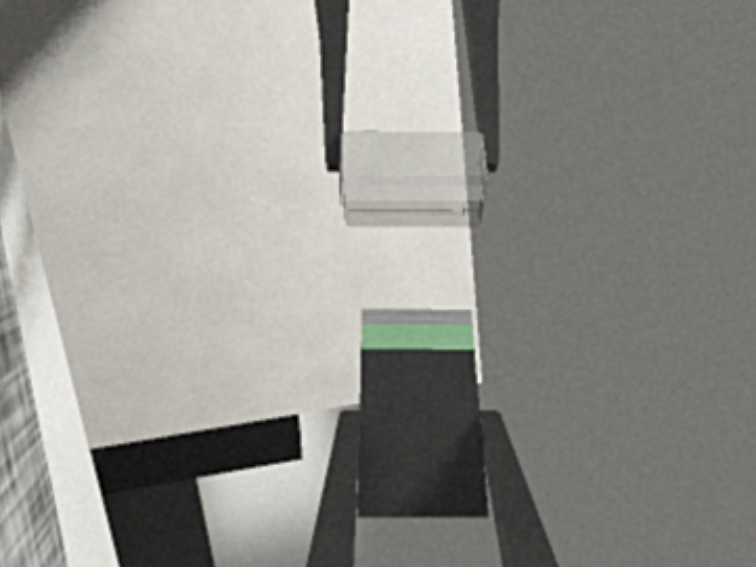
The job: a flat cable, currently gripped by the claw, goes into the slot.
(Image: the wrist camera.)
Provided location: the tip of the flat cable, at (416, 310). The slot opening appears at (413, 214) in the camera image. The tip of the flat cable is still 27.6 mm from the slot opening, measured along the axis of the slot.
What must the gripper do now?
It's lined up and straight, so slide it straight in.
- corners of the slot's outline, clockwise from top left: (361, 212), (464, 212), (464, 216), (362, 215)
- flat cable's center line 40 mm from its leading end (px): (422, 489)
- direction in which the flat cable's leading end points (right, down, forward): [0.00, -0.81, 0.59]
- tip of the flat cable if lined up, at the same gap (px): (416, 310)
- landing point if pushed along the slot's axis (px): (413, 214)
